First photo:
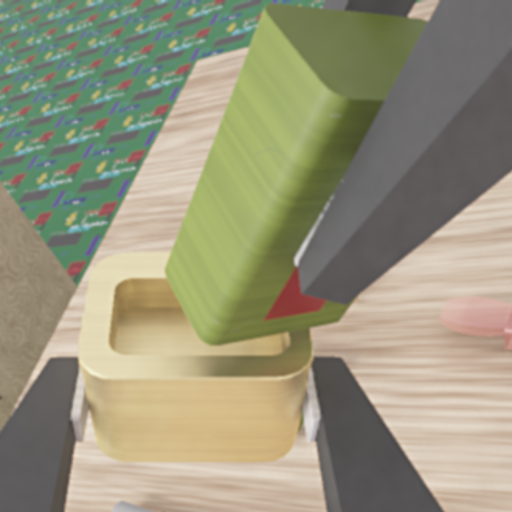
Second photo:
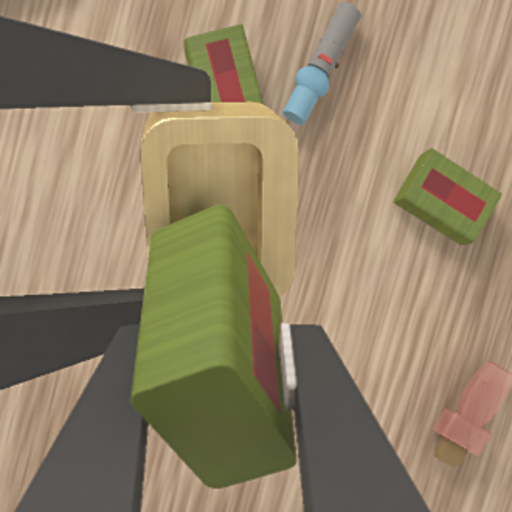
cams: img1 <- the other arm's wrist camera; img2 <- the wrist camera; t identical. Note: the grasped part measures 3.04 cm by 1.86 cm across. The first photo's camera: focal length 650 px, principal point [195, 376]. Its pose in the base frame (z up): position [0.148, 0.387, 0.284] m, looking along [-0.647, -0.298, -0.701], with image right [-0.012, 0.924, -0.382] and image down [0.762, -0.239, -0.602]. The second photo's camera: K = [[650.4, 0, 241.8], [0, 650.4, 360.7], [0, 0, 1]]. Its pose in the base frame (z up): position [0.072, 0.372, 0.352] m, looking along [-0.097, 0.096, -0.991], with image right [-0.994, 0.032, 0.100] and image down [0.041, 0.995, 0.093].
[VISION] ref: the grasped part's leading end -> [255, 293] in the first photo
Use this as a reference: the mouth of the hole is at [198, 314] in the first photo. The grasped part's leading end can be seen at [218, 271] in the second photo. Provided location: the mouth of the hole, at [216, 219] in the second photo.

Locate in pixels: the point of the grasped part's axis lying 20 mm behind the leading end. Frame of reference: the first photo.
[303, 207]

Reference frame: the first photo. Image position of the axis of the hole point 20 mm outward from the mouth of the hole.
[199, 224]

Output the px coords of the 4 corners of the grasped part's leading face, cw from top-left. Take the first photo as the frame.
[159, 263], [298, 247], [346, 321], [203, 349]

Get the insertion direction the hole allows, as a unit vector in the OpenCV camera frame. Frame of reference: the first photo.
[0.00, 0.65, 0.76]

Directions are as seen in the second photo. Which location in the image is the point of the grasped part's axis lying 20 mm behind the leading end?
[218, 333]

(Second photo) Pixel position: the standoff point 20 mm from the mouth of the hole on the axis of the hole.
[223, 248]

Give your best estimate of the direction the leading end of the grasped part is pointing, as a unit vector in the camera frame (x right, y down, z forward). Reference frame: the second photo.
[-0.03, -0.71, 0.70]

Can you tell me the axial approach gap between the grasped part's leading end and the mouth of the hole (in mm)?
5.3

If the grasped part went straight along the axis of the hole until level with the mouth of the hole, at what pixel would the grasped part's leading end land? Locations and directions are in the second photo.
[216, 263]

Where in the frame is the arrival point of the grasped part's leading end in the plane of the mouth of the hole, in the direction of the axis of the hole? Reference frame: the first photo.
[253, 314]

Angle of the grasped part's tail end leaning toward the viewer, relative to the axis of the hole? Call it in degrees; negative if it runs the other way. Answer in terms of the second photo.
-16

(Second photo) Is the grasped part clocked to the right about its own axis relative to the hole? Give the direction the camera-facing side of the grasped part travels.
no

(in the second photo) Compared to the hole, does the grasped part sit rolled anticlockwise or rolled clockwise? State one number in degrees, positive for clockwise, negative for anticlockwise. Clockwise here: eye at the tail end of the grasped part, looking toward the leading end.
-26

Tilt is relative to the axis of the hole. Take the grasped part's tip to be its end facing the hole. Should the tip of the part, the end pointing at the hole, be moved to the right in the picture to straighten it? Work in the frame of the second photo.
No

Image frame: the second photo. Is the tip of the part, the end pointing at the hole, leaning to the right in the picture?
Yes

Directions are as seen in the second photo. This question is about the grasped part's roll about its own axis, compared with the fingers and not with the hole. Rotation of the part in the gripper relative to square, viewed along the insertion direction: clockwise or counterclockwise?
Counterclockwise

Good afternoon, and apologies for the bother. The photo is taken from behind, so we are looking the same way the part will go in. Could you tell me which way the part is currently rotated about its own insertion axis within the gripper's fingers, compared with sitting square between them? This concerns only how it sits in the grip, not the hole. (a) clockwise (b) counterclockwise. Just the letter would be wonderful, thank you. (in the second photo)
b

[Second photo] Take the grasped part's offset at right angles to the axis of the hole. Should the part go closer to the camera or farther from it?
Closer

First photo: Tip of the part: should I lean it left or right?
Right.

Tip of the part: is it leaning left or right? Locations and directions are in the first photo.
Left.
